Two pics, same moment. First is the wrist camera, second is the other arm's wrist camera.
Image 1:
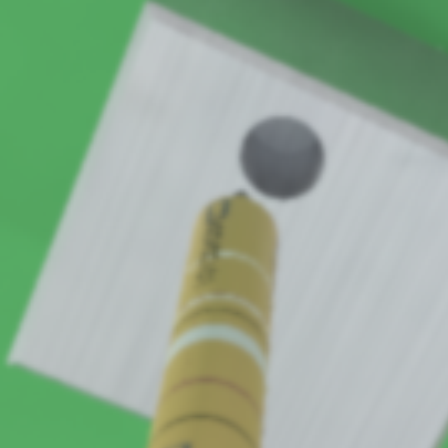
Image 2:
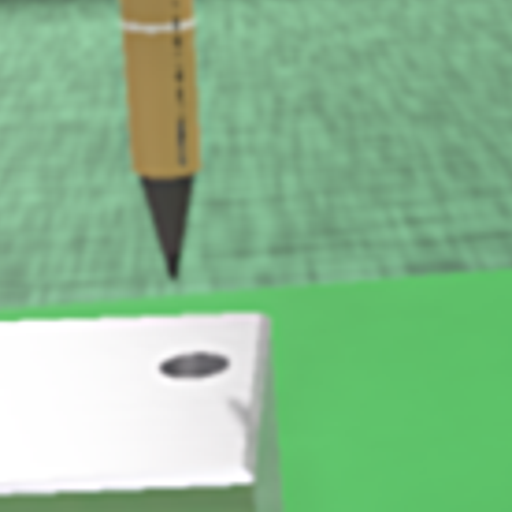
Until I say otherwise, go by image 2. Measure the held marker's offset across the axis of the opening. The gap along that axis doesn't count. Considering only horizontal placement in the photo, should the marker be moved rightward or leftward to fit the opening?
It should be moved rightward.
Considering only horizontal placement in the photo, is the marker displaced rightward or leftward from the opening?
It's displaced leftward.
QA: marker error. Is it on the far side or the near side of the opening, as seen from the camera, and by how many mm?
Far side, 4.7 mm
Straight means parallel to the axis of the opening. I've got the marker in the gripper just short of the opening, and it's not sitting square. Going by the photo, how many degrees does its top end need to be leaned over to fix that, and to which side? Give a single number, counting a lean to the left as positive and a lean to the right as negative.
2°
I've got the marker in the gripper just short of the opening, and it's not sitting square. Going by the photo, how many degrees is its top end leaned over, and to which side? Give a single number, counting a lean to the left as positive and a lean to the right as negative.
-2°
